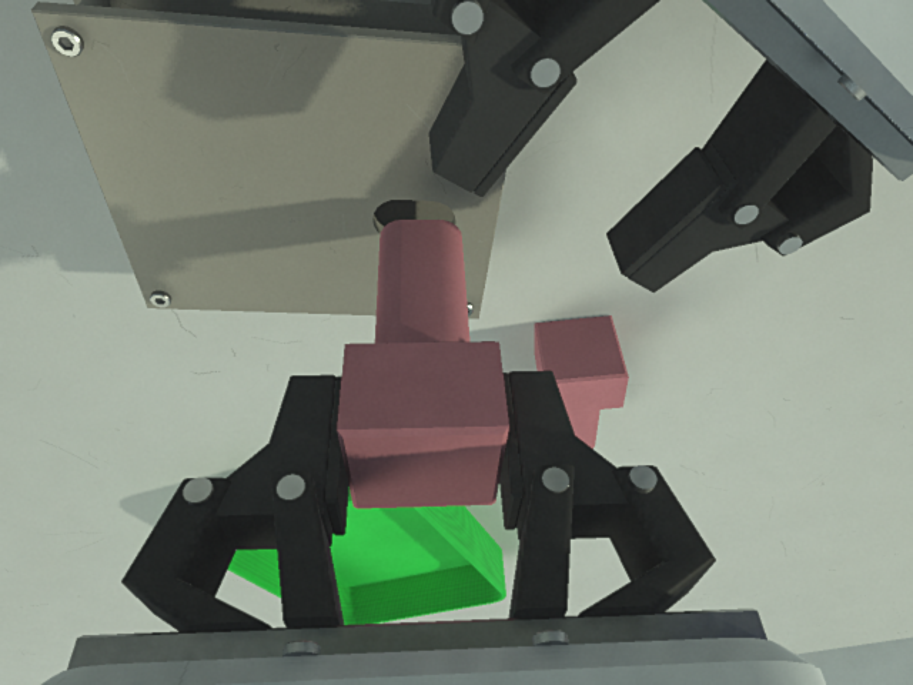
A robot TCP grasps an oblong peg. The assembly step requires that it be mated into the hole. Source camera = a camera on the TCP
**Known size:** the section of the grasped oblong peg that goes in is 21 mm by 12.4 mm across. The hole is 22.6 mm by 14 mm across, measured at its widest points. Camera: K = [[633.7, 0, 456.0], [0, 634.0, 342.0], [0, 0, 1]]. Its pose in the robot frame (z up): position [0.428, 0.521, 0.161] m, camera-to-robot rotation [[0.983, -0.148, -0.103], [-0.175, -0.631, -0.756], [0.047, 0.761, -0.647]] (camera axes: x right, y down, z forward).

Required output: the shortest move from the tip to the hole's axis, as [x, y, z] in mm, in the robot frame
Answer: [-2.5, -3.7, 0.0]
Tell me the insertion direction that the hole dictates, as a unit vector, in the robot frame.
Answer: [0.00, 0.00, -1.00]
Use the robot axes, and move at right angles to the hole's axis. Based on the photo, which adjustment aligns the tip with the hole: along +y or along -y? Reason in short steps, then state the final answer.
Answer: Move right ≈ -1.7 mm, along [0.98, -0.21, 0.00]
Move farther from the camera ≈ 4.2 mm, along [-0.21, -0.98, 0.00]
y: -1.7 × -0.21 + 4.2 × -0.98 = -3.8 mm
Final answer: -y
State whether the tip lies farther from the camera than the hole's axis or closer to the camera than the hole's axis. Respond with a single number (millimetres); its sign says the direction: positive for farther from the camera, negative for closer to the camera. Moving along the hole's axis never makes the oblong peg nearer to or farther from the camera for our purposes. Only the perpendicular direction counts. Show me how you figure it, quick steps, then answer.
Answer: Tip at (421, 237), hole at (414, 221)
Gap along the axis ≈ 11.5 mm
Pushed straight in, it lands at (420, 209)
Its miss has a component of 12.3 px closer to the camera
Scale that way ≈ 2.97 px/mm
Offset = 12.3 / 2.97 = 4.1 mm
Final answer: -4.1
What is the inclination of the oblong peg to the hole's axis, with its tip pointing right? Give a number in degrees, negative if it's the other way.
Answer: 0
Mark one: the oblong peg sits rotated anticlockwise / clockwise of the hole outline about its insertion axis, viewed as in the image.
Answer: anticlockwise
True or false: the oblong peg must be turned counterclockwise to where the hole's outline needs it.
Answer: False
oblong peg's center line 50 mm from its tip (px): (423, 398)
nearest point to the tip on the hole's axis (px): (414, 249)
